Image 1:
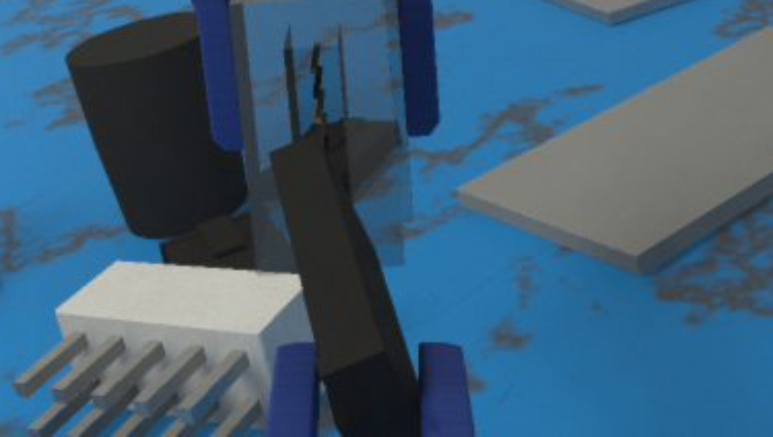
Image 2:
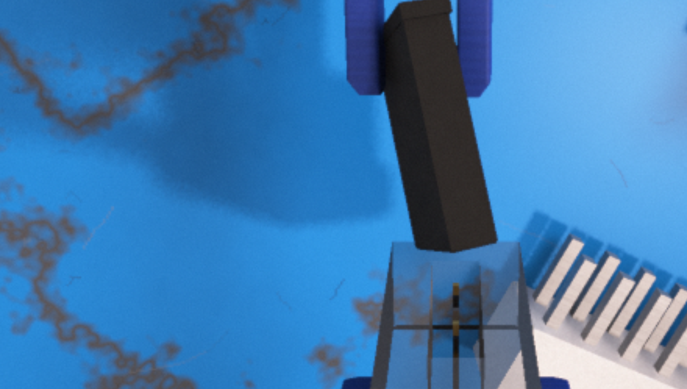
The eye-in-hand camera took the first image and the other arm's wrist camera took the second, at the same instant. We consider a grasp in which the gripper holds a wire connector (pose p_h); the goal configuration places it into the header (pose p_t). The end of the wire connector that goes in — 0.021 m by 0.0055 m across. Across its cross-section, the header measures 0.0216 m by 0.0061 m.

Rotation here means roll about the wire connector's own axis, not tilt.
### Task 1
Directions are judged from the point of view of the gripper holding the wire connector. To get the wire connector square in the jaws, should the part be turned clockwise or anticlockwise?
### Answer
Clockwise
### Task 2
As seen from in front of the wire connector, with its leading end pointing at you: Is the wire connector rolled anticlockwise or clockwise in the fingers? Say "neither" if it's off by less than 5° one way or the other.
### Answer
Clockwise
